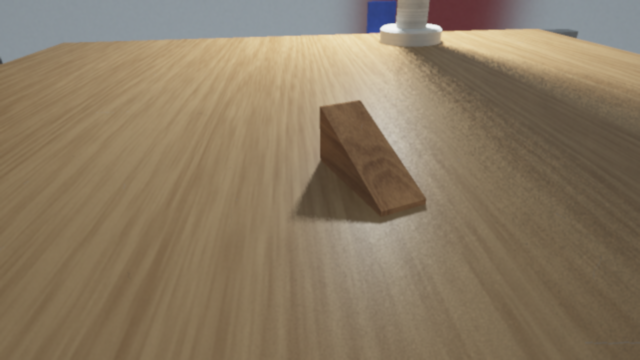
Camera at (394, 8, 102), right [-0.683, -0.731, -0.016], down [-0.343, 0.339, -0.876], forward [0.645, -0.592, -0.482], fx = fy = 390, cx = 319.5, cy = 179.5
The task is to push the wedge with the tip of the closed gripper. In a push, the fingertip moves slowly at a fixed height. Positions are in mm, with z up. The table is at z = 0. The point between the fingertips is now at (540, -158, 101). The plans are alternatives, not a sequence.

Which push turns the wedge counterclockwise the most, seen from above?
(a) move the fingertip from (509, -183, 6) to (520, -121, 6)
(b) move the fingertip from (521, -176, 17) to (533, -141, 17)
(b)

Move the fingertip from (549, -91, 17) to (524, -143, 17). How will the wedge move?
It slides, and turns clockwise by about 30° (seen from above).

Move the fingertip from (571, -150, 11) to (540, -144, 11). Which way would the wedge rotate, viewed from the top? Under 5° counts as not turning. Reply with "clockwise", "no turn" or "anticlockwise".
no turn
